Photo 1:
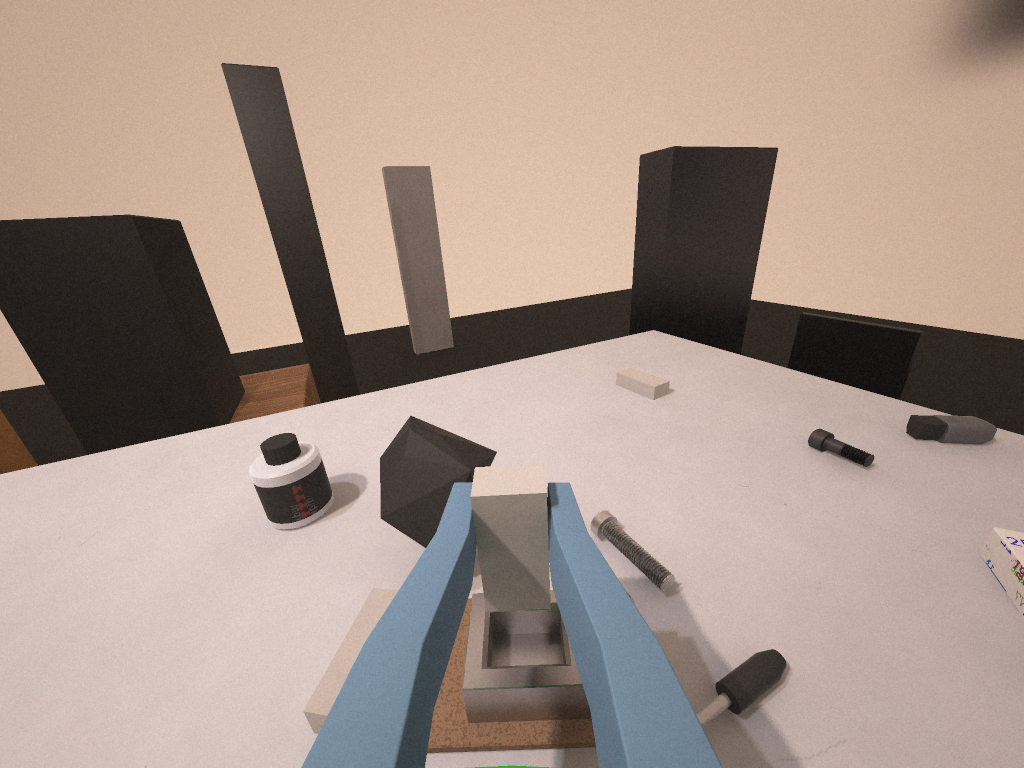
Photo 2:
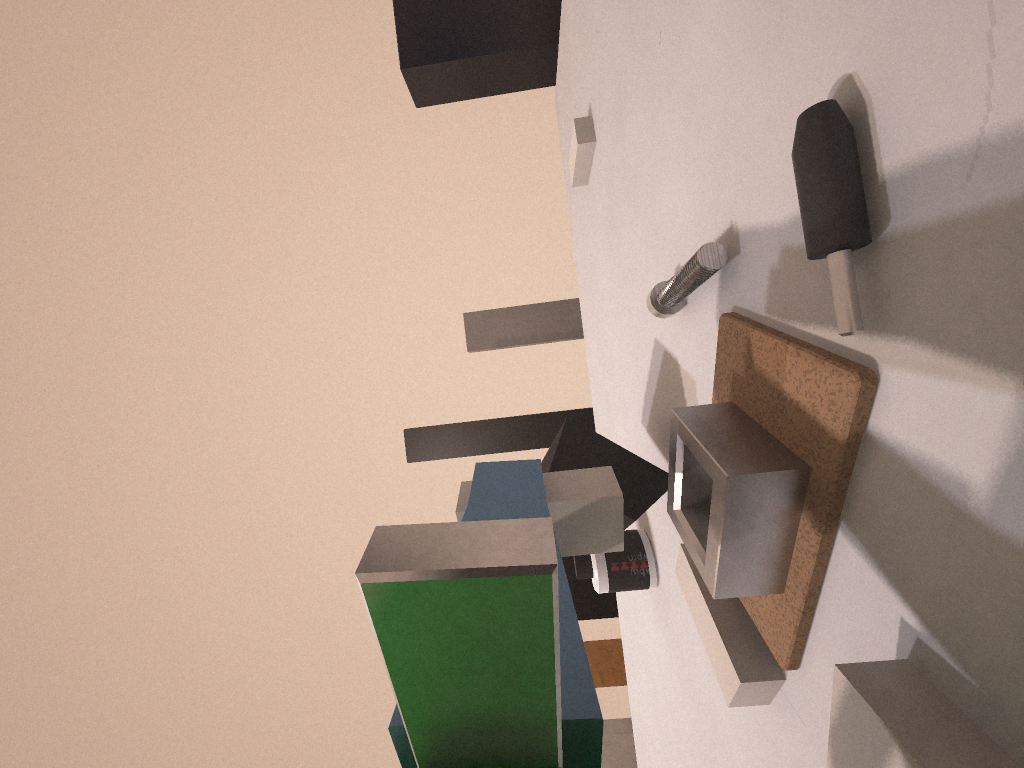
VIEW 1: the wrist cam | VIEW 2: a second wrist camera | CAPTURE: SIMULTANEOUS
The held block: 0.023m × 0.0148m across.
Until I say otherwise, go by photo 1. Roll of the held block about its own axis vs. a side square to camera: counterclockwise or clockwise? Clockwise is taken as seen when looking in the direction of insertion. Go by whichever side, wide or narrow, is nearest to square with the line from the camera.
Clockwise

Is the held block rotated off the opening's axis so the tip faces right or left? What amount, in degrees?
0 degrees

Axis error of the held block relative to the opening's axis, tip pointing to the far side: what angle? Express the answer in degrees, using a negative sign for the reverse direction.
0

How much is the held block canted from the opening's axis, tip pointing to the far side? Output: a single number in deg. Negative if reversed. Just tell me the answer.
0

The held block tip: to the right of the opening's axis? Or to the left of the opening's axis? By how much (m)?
0.0014 m left
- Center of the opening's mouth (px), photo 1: (525, 633)
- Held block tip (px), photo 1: (518, 591)
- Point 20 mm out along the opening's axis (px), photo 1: (522, 598)
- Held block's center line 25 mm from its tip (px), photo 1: (513, 541)
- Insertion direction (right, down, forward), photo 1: [0.07, 0.92, 0.39]
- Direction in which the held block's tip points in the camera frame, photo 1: [0.06, 0.92, 0.40]
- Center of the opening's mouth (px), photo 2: (690, 497)
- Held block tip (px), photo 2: (617, 507)
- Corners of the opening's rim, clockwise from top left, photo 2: (679, 441), (709, 481), (702, 557), (675, 509)
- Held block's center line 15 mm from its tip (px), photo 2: (572, 512)
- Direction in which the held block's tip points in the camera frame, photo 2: [0.99, -0.12, -0.05]
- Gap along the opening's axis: 0.0235 m
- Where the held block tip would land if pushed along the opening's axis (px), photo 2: (689, 500)
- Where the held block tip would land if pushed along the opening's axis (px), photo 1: (521, 632)

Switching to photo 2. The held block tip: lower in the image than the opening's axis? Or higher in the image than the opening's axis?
Lower

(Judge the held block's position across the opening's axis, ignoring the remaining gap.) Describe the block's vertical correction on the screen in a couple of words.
Move it up

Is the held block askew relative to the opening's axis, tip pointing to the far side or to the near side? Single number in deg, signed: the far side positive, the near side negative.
0
